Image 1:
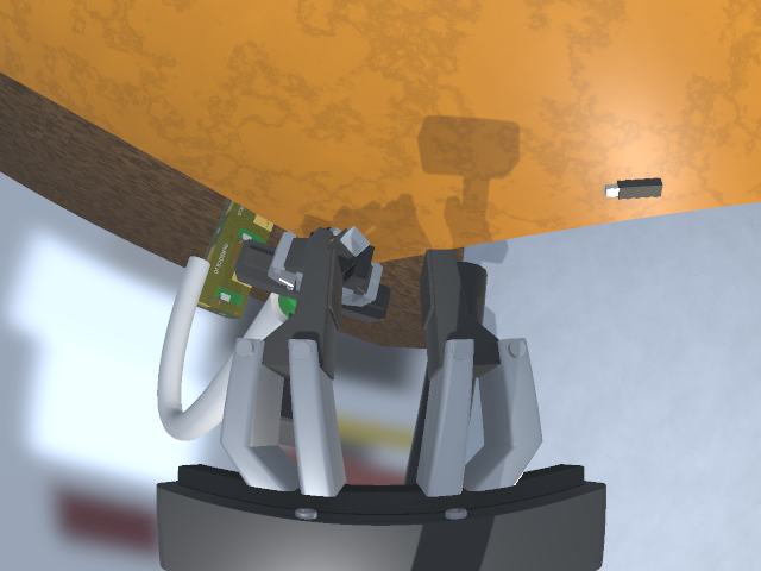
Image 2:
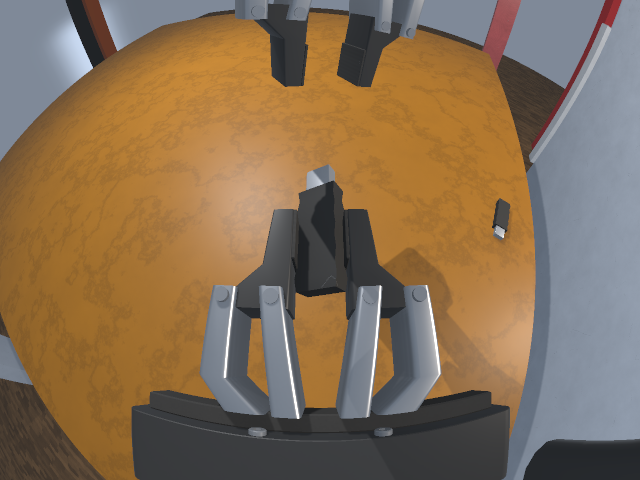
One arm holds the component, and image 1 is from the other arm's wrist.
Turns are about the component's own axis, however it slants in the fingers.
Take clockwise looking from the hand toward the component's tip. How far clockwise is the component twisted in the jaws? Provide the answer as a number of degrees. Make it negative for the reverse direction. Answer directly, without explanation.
-30

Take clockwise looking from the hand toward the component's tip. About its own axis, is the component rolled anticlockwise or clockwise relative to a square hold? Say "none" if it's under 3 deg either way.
Anticlockwise

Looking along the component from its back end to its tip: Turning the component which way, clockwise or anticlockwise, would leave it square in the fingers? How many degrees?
30 deg clockwise
